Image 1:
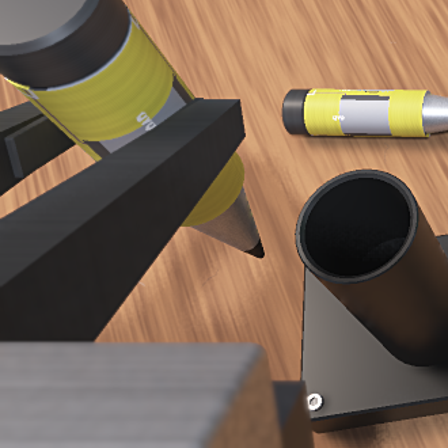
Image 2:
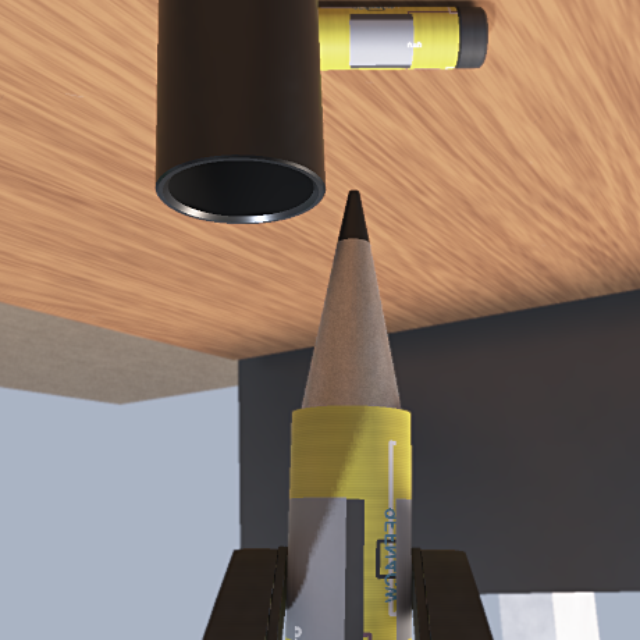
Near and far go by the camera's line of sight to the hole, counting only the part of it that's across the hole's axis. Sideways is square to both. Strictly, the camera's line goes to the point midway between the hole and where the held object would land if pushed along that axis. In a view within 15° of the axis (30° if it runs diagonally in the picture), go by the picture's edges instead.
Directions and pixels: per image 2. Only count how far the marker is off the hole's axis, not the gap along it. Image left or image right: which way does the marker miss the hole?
Image right
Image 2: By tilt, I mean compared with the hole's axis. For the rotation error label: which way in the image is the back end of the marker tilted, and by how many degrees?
Left, 3°
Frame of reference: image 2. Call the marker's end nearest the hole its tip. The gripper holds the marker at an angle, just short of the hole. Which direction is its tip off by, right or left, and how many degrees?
Right, 3 degrees
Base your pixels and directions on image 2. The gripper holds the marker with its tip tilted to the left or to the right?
The tip is tilted to the right.
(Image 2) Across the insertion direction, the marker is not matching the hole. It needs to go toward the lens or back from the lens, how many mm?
Back from the lens, 10 mm.
